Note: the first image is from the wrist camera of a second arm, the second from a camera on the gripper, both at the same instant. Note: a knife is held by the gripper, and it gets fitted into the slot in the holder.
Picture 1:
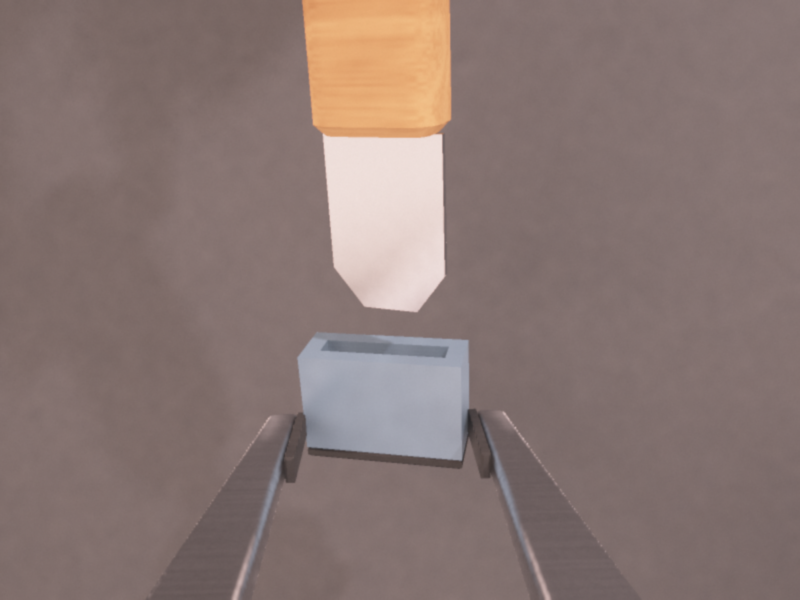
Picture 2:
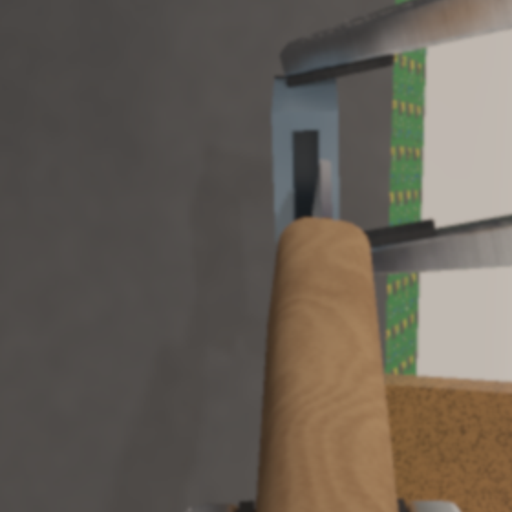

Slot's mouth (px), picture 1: [384, 348]
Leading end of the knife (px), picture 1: [391, 308]
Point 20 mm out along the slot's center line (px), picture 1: [379, 256]
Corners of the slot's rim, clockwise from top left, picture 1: [327, 340], [448, 346], [445, 357], [320, 350]
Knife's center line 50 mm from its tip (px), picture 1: [377, 36]
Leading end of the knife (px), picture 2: [316, 203]
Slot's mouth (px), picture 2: [306, 195]
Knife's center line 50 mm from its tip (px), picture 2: [318, 330]
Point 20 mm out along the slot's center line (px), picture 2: [306, 237]
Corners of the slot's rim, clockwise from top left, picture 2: [291, 130], [318, 130], [320, 257], [294, 257]
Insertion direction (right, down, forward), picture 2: [0.00, -0.43, 0.90]
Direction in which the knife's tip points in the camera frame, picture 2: [0.00, -0.43, 0.90]
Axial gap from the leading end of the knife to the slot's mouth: 9.9 mm
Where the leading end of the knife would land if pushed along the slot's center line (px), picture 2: [316, 183]
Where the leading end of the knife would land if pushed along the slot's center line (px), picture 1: [393, 353]
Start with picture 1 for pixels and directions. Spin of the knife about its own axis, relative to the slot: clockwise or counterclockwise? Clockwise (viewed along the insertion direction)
Clockwise
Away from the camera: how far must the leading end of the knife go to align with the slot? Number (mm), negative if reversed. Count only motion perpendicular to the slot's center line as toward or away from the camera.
2.4
